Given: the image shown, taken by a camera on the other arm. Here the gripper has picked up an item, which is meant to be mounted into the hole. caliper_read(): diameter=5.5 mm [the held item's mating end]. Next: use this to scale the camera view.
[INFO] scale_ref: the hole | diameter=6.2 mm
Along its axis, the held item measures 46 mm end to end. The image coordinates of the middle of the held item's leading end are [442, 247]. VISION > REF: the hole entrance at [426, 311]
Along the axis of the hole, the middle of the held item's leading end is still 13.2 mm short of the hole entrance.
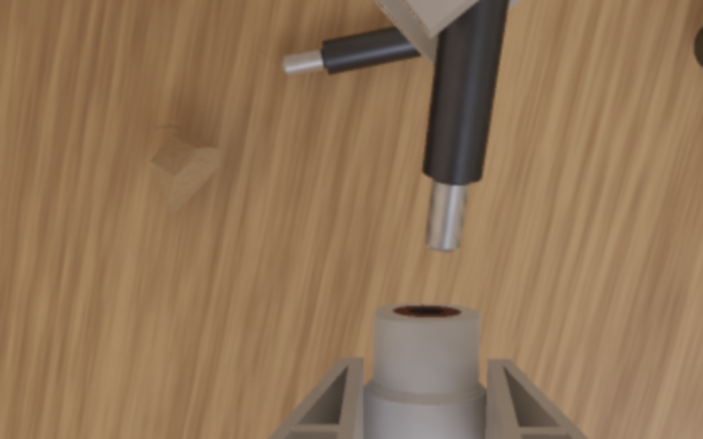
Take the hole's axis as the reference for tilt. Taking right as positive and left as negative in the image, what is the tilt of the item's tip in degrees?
-6°
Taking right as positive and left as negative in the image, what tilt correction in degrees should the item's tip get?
6°
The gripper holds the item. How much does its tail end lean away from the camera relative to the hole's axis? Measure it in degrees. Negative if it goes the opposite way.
-15
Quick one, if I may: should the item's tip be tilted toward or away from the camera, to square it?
Toward
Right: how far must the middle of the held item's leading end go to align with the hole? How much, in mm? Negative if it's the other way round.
-2.1
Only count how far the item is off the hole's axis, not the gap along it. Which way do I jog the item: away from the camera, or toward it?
away
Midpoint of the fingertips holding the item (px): [482, 11]
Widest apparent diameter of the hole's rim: 36 px
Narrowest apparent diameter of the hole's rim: 6 px
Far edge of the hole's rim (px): [427, 308]
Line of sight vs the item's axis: 69 degrees
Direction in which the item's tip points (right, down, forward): [-0.10, 0.88, 0.47]
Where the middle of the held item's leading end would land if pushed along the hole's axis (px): [439, 336]
